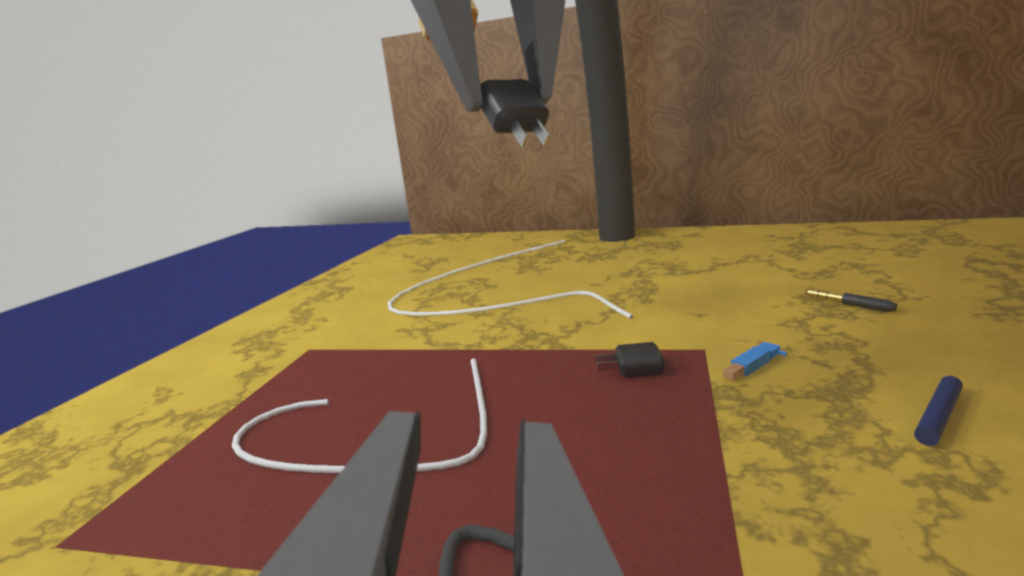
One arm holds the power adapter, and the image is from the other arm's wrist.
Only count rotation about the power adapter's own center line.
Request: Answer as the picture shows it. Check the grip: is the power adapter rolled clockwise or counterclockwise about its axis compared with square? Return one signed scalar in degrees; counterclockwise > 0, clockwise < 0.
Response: -6
